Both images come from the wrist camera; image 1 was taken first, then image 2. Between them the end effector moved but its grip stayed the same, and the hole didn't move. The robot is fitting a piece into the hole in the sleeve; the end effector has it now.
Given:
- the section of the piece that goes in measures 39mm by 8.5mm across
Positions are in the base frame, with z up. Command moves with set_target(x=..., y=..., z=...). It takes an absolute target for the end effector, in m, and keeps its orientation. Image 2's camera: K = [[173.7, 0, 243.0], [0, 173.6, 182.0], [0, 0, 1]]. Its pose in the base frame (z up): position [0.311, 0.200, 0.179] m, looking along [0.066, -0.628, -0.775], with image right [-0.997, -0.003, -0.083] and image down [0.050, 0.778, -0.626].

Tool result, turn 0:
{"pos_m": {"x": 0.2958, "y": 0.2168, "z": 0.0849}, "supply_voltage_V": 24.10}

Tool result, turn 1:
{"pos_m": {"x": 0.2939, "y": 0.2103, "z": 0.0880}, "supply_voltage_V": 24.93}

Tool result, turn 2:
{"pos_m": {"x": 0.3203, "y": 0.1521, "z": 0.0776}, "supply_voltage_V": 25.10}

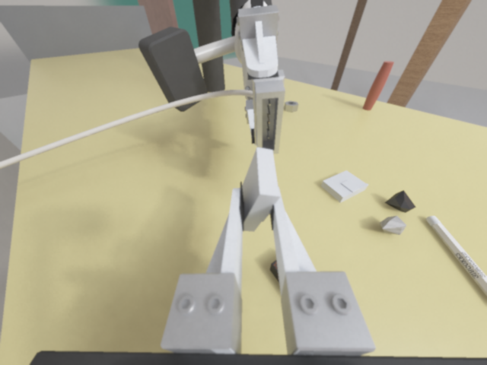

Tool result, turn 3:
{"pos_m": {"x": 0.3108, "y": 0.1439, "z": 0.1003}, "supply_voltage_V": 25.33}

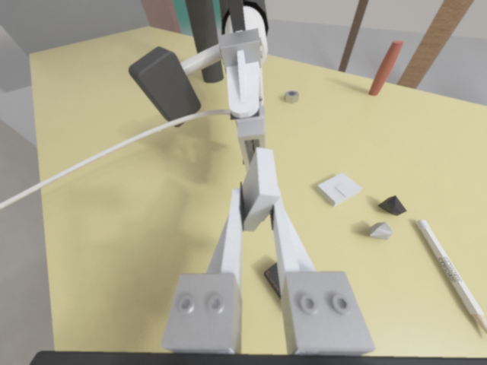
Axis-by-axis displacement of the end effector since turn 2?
{"x": -0.0095, "y": -0.0082, "z": 0.0227}
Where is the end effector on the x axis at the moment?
0.3108 m
